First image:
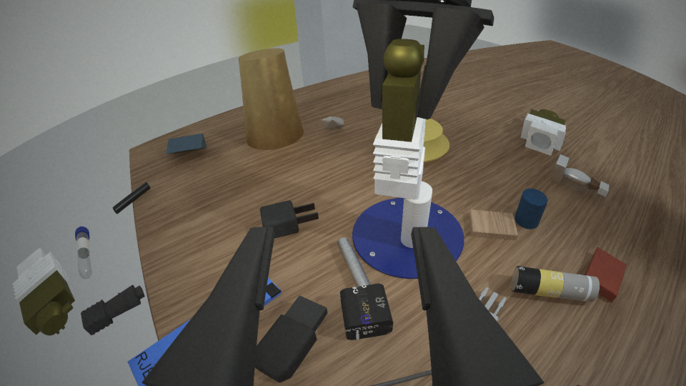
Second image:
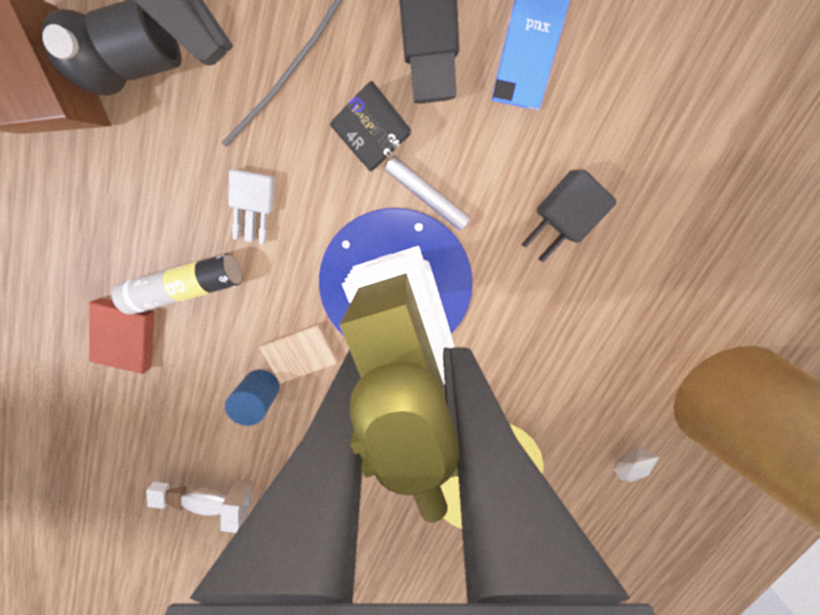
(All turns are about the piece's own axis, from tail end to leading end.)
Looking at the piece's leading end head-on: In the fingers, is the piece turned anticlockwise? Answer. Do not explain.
No
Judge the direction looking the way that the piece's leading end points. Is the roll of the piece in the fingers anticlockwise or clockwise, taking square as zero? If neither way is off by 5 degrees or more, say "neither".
Anticlockwise
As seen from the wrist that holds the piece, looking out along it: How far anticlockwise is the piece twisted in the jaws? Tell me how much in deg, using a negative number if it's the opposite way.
18
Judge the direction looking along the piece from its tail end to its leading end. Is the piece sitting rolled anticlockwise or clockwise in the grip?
Anticlockwise
